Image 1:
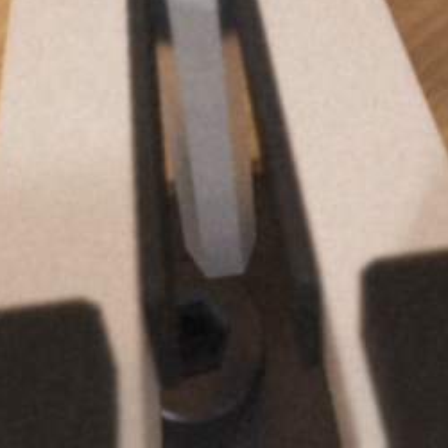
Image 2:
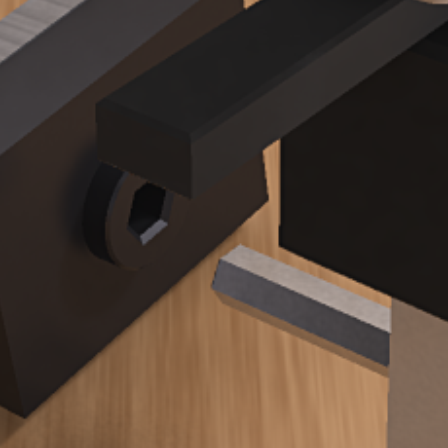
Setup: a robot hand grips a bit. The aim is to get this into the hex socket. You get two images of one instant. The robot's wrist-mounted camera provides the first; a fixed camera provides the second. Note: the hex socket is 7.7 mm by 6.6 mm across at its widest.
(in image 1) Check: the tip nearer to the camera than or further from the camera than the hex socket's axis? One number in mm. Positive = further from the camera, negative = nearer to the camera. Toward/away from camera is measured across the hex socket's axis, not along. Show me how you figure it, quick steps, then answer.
Image 1: tip at [221, 245], hex socket at [191, 332]
Image 2: tip at [228, 272], hex socket at [151, 208]
Let g be the gap along the axis, d the offset away from image 1's camera, and s the offset to the right in image 1
s ≈ 4.5 mm
In image 1 it looks 6.4 mm out along the axis: 0.41 g + 0.91 d - 0.05 s = 6.4
In image 2 it looks 11.0 mm out along the axis: 0.83 g + 0.39 d - 0.41 s = 11.0
Solving: g = 15.3 mm, d = 0.4 mm
Answer: 0.4
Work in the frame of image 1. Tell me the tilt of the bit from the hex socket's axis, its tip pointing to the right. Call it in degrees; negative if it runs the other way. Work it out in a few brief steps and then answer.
Tip at [221, 245]
30 mm back along its center line: [197, 45]
If it were straight, that would be at [195, 48]
The difference has a component of 1.9 px to the right
At about 12.1 px/mm, that's 1.9 / 12.1 = 0.2 mm
Its tail end leans asin(0.2 / 30) = 0° that way
Answer: 0
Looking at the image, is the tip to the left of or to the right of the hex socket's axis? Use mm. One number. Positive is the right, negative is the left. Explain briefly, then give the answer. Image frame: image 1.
Tip at [221, 245], hex socket at [191, 332]
Gap along the axis ≈ 15.4 mm
Pushed straight in, it lands at [231, 321]
Its miss has a component of 41.2 px to the right
Scale that way ≈ 9.07 px/mm
Offset = 41.2 / 9.07 = 4.5 mm
Answer: 4.5
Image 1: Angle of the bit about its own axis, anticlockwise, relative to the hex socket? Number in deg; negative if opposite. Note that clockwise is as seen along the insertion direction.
-7
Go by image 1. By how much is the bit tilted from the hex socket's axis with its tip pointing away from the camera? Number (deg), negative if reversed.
0
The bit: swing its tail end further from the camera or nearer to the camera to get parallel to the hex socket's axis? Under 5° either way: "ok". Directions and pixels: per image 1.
ok
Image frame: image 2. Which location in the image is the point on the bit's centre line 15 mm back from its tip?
[333, 318]
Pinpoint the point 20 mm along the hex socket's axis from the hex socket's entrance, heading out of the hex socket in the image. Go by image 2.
[283, 263]
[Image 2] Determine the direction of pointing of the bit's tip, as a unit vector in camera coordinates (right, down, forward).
[-0.77, -0.28, 0.58]
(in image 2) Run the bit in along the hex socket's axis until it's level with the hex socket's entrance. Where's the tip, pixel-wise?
[127, 229]
